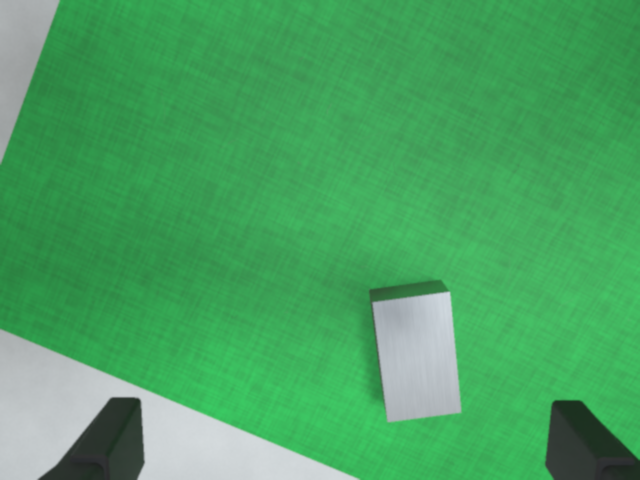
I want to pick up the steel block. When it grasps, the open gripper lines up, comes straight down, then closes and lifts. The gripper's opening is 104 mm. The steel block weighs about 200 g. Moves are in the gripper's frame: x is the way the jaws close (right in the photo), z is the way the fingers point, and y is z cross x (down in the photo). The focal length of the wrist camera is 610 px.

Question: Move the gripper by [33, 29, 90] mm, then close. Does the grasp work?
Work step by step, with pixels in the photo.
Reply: Open fingertips: [286, 379] and [537, 380]
Their height above the table: 9 mm
Way in: clear.
The fingers overlap it by 7 mm from their tips.
Width at the pads: 31 mm
Once gripped, the pads press on it about 5° from head-on.
Weight: about 200 g
Center of mass: [414, 350], 13 mm horizontally from the middle of where it's gripped
The pads can hold that.
Answer: Yes.
